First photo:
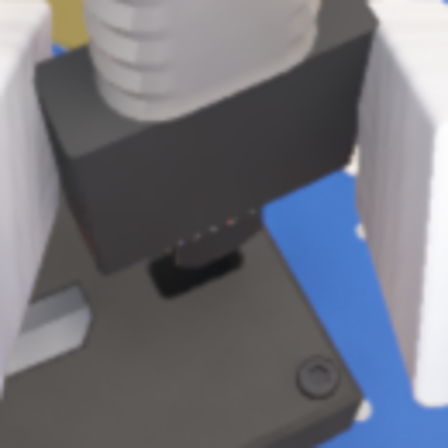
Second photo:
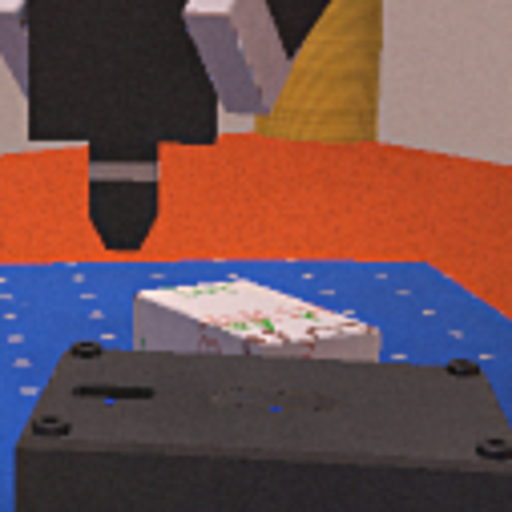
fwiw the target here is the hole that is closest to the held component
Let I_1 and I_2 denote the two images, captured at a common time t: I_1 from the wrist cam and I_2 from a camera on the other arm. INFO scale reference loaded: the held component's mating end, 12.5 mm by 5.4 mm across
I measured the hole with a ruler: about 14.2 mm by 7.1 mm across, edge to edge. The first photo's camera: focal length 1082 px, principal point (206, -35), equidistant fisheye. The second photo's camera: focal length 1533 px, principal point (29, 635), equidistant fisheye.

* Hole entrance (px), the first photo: (195, 263)
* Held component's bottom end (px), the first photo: (213, 250)
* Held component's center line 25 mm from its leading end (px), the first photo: (210, 166)
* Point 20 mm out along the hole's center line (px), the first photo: (191, 210)
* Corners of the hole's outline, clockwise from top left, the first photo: (145, 263), (225, 227), (245, 263), (164, 300)
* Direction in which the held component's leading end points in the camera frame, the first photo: [0.02, 0.62, 0.79]
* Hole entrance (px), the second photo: (113, 392)
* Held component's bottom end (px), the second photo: (123, 249)
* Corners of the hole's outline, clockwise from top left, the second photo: (77, 385), (153, 388), (150, 399), (72, 396)
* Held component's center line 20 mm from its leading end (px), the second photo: (123, 142)
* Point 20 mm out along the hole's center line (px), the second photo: (114, 285)
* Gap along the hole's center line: 25 mm
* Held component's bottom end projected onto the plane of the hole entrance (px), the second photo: (122, 378)
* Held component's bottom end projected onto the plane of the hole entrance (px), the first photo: (215, 312)
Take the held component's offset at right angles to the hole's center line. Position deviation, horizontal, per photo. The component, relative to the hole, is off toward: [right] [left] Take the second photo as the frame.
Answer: Right
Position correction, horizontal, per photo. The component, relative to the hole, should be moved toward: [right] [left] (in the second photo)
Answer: Left
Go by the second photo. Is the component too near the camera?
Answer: No
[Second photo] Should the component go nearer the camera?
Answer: Yes
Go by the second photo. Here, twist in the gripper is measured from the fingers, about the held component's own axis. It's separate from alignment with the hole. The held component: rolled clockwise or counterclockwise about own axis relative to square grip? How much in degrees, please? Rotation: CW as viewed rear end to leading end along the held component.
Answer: 26.1° counterclockwise
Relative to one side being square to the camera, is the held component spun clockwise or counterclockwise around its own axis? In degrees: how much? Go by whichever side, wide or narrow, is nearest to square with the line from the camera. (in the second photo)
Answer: Hard to tell from this view: probably between 20.0° clockwise and 8.0° counterclockwise. I'd look again from closer, or from another side.
